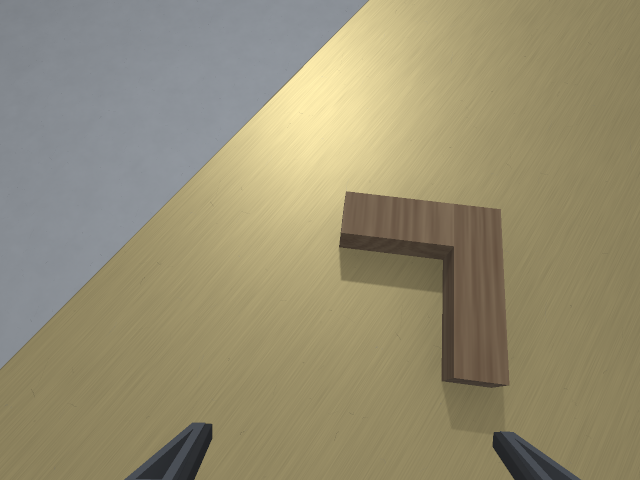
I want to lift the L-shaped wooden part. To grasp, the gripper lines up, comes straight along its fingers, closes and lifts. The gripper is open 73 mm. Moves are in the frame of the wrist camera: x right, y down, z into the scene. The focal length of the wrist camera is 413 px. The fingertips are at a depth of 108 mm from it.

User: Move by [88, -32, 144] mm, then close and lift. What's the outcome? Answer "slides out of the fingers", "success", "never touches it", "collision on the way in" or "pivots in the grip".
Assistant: success
